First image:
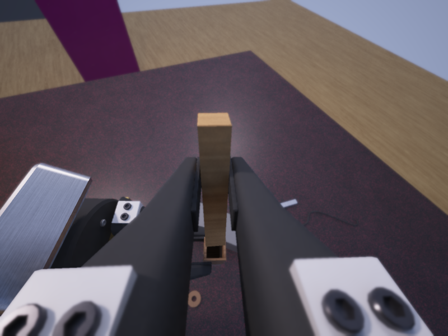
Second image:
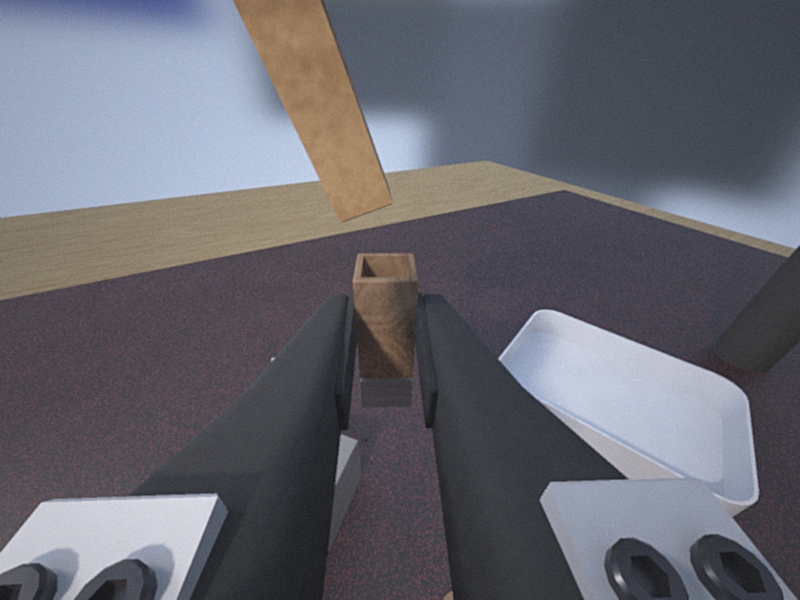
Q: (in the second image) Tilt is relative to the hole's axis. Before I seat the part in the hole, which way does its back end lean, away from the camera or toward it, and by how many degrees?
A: Toward the camera, by 4 degrees.
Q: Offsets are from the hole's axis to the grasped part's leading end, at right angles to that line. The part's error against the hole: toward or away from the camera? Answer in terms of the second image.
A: Toward
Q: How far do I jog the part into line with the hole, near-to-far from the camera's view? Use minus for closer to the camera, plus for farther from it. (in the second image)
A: +1.4 mm
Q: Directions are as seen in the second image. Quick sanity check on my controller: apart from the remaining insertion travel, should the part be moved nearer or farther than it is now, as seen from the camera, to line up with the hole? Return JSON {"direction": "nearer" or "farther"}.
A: {"direction": "farther"}
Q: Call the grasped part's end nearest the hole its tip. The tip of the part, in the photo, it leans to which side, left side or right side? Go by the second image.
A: right
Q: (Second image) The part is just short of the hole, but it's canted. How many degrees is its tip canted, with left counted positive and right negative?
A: -20°
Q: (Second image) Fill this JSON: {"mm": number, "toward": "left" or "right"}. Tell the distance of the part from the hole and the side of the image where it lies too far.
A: {"mm": 4.6, "toward": "left"}
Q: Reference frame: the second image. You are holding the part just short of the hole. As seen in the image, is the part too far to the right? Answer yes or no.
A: No
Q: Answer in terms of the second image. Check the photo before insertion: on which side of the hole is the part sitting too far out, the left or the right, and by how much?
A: The left, 4.6 mm
